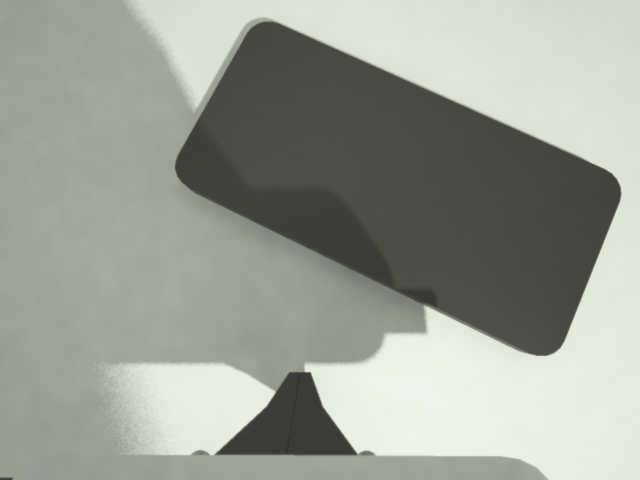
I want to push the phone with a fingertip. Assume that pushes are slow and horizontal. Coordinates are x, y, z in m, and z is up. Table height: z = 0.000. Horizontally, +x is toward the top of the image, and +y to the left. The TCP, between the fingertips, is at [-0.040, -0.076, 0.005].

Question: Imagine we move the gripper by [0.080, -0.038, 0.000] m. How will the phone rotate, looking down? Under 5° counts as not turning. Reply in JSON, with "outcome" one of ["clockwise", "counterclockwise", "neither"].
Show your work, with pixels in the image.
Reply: The push goes from [300, 389] to [400, 170].
In the image, it goes mostly up.
The center of mass is at [394, 181].
The push's line passes through the center of mass.
Pushing up, through the center of mass, slides it with almost no turn.
Answer: {"outcome": "neither"}

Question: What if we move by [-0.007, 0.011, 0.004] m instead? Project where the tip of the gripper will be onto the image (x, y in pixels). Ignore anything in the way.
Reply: [267, 414]
